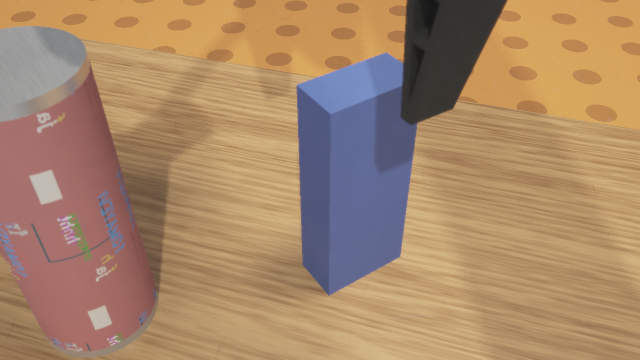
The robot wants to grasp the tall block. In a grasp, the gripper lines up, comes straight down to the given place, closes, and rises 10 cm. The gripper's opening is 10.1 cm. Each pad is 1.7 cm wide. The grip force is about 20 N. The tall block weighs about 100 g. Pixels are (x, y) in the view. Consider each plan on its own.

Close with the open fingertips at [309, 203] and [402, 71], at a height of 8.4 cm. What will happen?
It's held firmly, and lifts cleanly.

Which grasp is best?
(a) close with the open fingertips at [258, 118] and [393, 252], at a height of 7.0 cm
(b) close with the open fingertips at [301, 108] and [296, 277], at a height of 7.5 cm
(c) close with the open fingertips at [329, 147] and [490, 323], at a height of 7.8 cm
(a)

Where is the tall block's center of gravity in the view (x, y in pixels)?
[355, 182]

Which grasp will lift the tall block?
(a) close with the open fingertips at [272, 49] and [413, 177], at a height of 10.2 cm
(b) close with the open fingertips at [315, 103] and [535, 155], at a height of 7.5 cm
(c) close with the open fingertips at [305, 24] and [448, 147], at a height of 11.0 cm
(a)

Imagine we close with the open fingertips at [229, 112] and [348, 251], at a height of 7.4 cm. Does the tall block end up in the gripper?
No

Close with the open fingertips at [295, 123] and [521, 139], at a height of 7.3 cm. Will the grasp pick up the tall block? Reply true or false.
false
